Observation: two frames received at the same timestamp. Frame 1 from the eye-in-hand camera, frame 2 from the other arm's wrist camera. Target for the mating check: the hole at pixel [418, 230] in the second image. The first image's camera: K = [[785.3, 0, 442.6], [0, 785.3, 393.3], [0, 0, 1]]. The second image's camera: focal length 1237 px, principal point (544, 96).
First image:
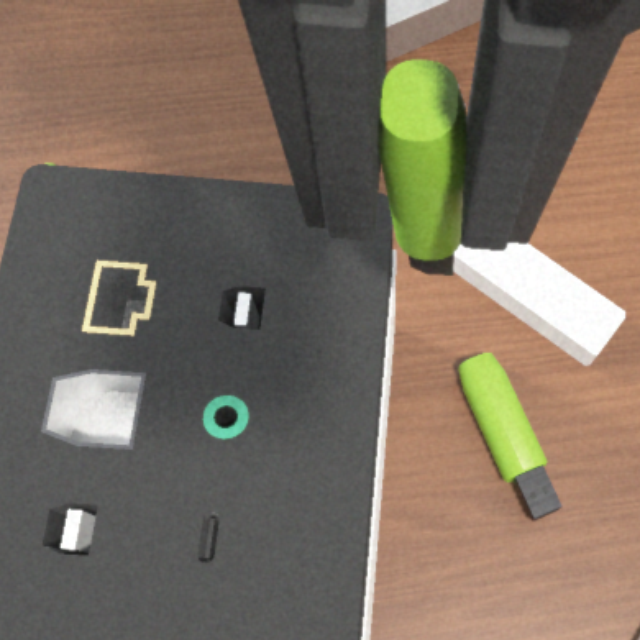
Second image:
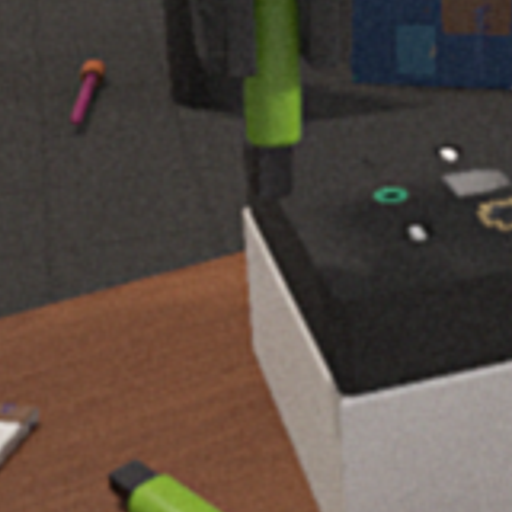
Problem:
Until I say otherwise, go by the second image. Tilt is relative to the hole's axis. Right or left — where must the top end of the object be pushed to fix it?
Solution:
It must be pushed to the left.

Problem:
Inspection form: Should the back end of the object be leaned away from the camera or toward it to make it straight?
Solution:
The back end should be leaned 7° toward the camera.

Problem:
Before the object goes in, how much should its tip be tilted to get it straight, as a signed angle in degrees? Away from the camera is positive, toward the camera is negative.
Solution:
+7°

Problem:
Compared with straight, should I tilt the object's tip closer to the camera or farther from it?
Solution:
Farther from the camera.

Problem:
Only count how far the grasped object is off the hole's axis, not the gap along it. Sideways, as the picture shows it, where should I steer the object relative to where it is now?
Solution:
Further right

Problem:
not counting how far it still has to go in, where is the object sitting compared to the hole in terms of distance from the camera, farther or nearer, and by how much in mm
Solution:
nearer, 13.5 mm

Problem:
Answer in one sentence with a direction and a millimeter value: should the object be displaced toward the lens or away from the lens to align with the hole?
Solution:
It should be displaced 13.5 mm away from the lens.

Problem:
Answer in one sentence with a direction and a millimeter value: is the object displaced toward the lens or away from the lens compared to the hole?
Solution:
It is displaced 13.5 mm toward the lens.
